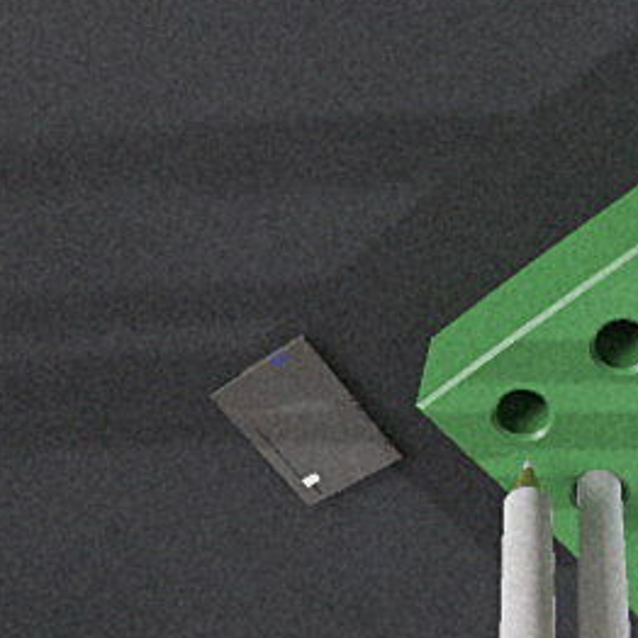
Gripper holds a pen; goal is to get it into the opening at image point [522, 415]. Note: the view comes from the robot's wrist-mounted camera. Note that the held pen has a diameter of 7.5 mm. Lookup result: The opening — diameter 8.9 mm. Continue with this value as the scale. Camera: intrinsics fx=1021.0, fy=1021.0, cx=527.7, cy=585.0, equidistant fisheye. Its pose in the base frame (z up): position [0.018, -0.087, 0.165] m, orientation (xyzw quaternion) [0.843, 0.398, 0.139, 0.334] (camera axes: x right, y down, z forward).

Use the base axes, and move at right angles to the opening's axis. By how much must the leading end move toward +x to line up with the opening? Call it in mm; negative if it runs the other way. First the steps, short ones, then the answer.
Move to the right ≈ -1.4 mm, along [0.68, 0.73, 0.00]
Move away from the viewer ≈ -7.7 mm, along [0.73, -0.68, 0.00]
x: -1.4 × 0.68 + -7.7 × 0.73 = -6.6 mm
Answer: -6.6
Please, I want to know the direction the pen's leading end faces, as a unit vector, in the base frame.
[-0.02, -0.02, -1.00]
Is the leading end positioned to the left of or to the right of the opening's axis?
Right
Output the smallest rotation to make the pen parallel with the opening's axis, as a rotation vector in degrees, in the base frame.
[1, -1, 0]
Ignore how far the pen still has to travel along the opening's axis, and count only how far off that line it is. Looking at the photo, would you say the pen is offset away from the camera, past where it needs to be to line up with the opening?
Yes
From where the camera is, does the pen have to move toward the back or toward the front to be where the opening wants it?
front
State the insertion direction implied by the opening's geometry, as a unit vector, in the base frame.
[0.00, 0.00, -1.00]
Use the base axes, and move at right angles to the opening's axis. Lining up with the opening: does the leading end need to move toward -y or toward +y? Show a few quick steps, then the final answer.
Move to the right ≈ -1.4 mm, along [0.68, 0.73, 0.00]
Move away from the viewer ≈ -7.7 mm, along [0.73, -0.68, 0.00]
y: -1.4 × 0.73 + -7.7 × -0.68 = 4.2 mm
Answer: +y
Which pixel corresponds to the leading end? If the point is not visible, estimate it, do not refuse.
(528, 462)
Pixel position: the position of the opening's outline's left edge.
(495, 413)
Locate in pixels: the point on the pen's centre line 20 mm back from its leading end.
(528, 539)
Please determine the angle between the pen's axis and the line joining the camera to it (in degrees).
35°
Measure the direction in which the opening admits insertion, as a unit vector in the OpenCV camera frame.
[0.03, -0.67, 0.74]
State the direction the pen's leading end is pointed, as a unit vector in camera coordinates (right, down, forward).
[0.00, -0.67, 0.74]
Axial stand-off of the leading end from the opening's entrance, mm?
2.4 mm
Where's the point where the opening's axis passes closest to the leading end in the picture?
(521, 423)
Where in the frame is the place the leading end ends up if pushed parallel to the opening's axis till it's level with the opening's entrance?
(528, 454)
